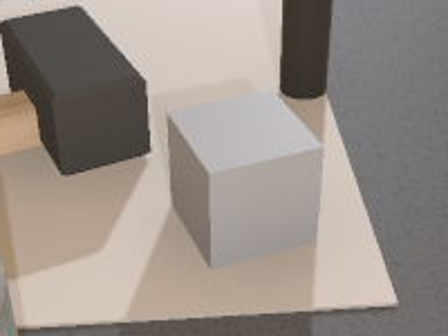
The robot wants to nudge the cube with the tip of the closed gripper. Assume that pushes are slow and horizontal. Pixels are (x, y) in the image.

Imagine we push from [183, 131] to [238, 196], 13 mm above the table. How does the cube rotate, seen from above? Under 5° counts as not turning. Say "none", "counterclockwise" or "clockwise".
none
